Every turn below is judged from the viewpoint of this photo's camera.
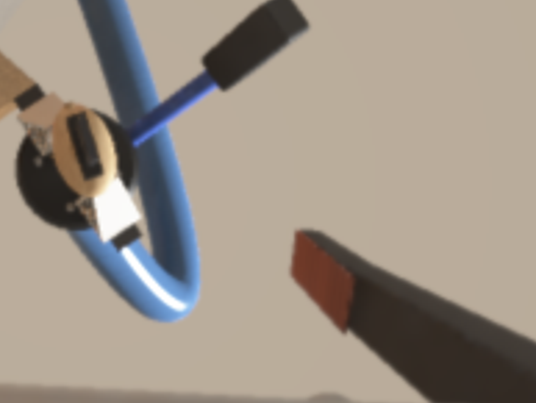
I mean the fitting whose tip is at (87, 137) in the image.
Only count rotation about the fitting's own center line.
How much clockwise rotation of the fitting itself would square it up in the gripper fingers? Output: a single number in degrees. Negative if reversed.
-17
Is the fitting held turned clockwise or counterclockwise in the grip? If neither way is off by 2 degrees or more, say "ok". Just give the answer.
clockwise
